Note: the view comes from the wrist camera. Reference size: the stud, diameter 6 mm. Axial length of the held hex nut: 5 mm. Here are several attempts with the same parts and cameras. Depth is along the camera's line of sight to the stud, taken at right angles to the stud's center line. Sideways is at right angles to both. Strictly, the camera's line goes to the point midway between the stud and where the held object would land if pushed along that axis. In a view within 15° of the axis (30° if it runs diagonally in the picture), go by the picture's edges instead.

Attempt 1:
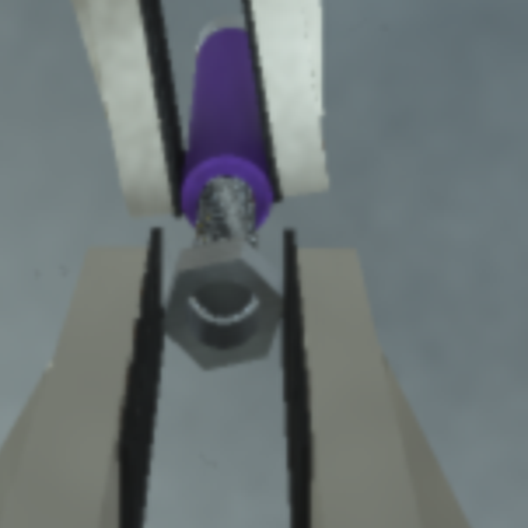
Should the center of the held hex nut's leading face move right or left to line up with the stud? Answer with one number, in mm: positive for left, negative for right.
0.0
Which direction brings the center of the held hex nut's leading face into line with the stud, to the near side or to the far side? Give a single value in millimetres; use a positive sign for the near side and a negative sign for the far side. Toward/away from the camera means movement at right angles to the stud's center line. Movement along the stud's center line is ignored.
0.0

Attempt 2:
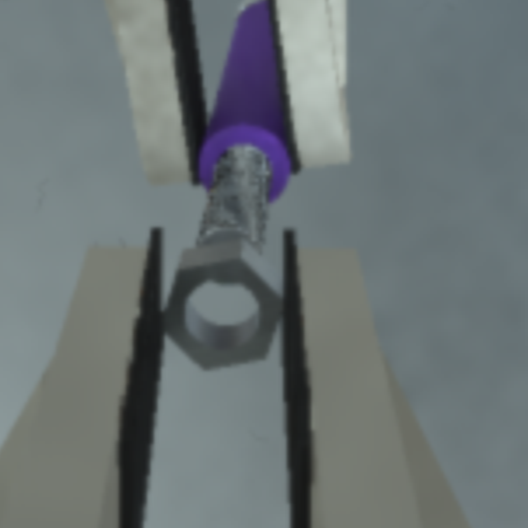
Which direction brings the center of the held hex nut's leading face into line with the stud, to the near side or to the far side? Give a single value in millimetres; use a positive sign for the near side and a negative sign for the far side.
3.2

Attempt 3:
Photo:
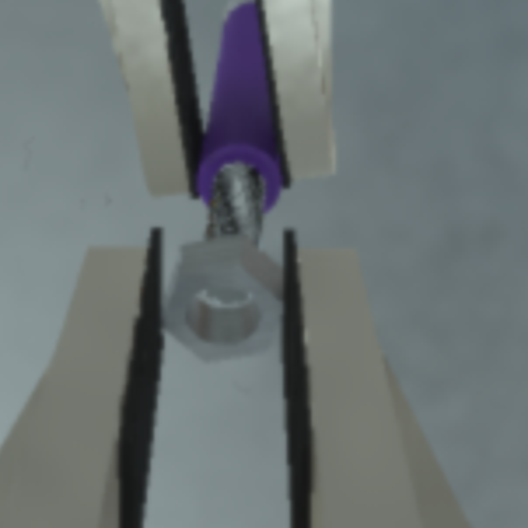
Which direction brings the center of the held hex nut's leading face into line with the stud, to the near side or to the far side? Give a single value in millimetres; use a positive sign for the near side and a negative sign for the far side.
-6.1

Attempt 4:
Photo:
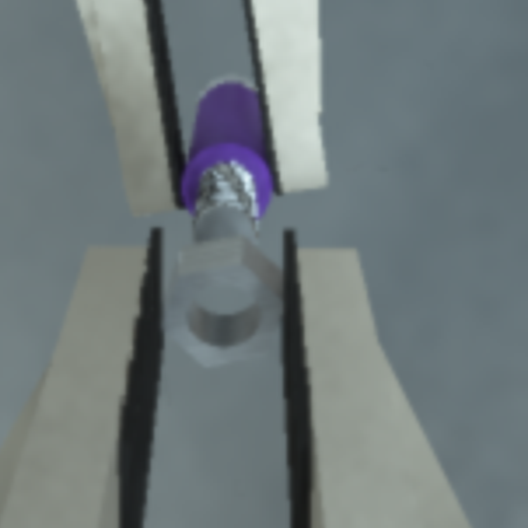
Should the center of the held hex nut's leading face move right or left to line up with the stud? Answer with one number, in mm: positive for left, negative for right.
0.0
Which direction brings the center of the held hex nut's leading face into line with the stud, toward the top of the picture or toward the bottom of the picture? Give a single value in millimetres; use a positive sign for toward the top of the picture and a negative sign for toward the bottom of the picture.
4.0

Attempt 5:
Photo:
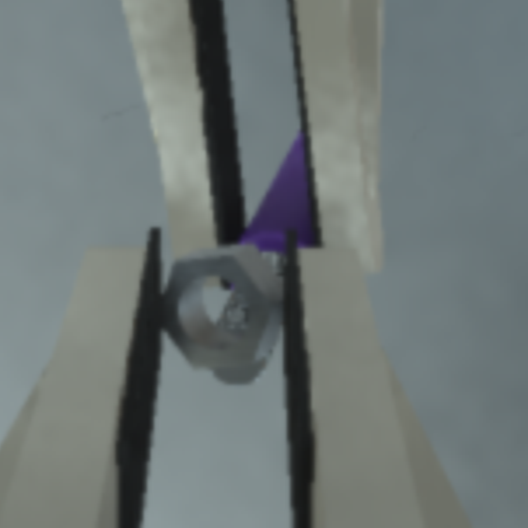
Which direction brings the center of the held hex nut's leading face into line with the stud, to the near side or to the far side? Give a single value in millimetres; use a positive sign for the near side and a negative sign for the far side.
-5.8

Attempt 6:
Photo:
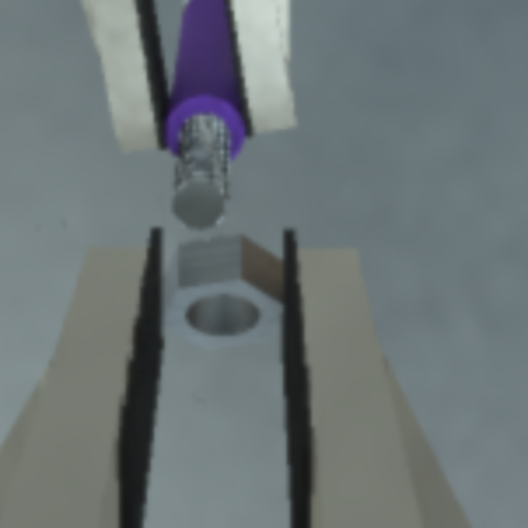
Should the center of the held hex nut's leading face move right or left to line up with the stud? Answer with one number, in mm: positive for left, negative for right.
2.6
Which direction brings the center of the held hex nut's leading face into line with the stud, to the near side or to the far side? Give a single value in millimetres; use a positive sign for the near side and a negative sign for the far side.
-3.8

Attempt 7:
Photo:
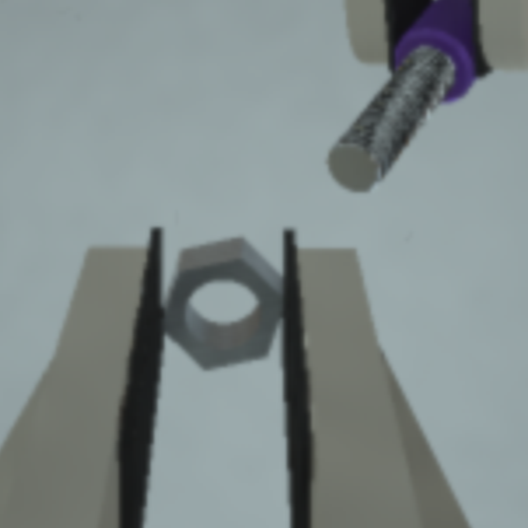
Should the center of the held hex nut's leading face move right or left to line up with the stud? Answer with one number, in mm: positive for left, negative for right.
-2.3

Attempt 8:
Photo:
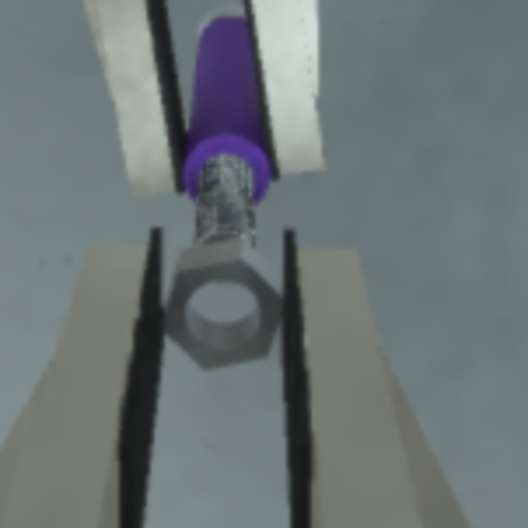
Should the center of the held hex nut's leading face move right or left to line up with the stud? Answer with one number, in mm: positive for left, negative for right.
0.1
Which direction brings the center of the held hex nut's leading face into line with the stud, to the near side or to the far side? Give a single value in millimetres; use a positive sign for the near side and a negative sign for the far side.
-0.2
